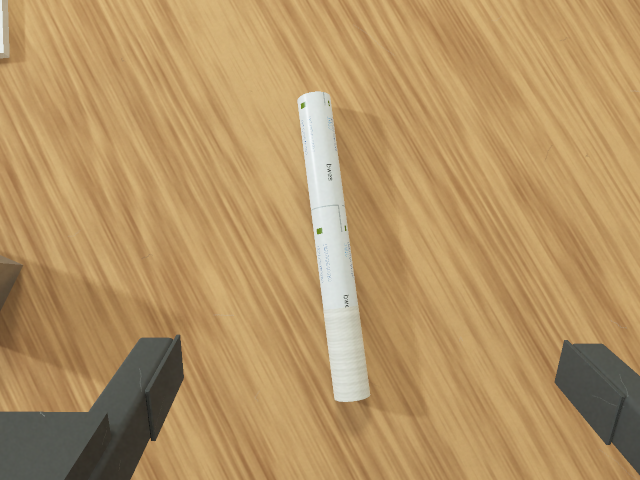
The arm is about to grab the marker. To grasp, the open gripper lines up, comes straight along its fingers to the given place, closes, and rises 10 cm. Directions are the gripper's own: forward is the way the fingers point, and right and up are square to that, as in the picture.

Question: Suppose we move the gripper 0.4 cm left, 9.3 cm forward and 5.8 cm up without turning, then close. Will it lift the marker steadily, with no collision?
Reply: No

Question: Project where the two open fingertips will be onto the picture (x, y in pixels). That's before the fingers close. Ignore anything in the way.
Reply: [225, 106] and [458, 112]

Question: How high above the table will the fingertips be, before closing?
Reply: 3.6 cm

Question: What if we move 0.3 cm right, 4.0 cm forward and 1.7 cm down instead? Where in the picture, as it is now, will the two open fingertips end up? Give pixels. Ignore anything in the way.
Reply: [227, 333] and [498, 337]

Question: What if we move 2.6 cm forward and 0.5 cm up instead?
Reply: [203, 294] and [517, 299]

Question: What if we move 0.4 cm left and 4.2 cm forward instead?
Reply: [205, 286] and [484, 291]

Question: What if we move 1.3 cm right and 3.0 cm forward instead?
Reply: [251, 303] and [550, 308]

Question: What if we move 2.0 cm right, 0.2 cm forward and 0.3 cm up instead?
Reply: [262, 344] and [633, 349]

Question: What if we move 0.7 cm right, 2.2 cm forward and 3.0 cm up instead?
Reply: [220, 219] and [561, 226]

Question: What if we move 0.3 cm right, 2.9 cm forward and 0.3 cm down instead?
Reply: [217, 312] and [519, 317]

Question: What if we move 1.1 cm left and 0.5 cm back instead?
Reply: [130, 367] and [525, 372]
